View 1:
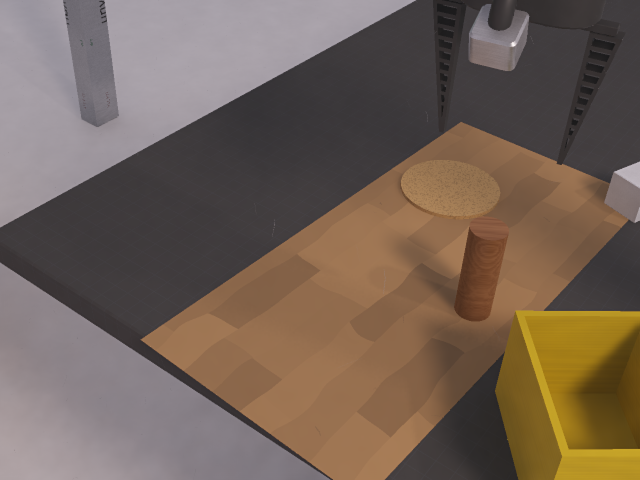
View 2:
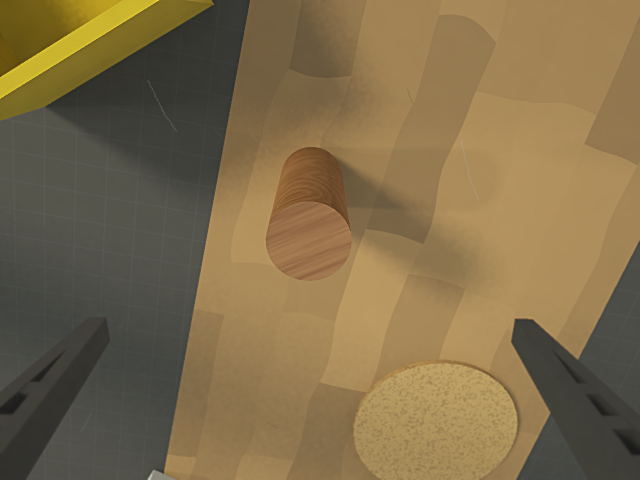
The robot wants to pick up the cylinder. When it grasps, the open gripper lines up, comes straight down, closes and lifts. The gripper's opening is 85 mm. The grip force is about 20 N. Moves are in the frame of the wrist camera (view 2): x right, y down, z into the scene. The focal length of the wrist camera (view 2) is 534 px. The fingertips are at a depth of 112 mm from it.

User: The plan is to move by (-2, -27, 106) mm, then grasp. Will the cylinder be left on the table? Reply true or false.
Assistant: false

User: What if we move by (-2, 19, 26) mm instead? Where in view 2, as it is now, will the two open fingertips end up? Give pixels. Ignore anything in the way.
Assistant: (139, 387) and (468, 388)

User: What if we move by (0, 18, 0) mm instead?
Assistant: (108, 415) and (512, 416)

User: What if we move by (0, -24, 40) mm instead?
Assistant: (163, 220) and (462, 221)
